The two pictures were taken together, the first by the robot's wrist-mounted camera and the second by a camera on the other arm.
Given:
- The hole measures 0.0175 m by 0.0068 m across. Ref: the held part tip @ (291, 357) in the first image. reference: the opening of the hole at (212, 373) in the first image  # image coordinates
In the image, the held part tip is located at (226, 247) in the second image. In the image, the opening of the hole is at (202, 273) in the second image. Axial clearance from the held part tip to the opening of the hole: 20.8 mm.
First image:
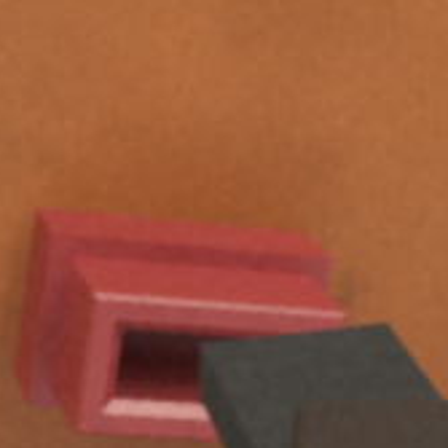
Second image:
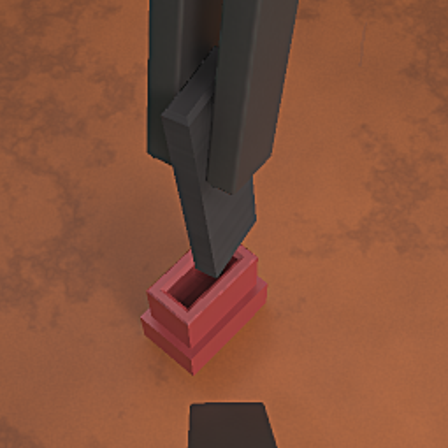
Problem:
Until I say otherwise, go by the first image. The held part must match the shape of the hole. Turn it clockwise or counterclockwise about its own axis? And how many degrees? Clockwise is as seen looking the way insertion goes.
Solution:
clockwise, 11°

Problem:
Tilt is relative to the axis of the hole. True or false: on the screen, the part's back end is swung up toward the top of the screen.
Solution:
False

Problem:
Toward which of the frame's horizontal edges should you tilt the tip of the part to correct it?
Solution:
Toward the bottom edge

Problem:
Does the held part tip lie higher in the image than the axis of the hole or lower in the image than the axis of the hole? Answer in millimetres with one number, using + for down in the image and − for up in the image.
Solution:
-8

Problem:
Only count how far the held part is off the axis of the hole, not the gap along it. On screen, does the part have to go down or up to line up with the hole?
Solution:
Down
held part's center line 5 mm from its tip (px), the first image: (307, 382)
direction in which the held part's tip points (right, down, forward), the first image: [-0.28, -0.36, 0.89]
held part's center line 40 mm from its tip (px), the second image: (203, 95)
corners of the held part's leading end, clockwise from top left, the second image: (237, 218), (251, 224), (215, 276), (201, 269)
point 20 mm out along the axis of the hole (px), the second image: (198, 223)
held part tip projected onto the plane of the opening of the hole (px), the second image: (227, 296)
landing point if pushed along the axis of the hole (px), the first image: (232, 287)

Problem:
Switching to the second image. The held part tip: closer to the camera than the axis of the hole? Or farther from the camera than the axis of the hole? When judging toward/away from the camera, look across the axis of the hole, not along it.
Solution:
closer

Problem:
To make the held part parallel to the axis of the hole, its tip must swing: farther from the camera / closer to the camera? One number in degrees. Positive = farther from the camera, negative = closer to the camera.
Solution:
+4
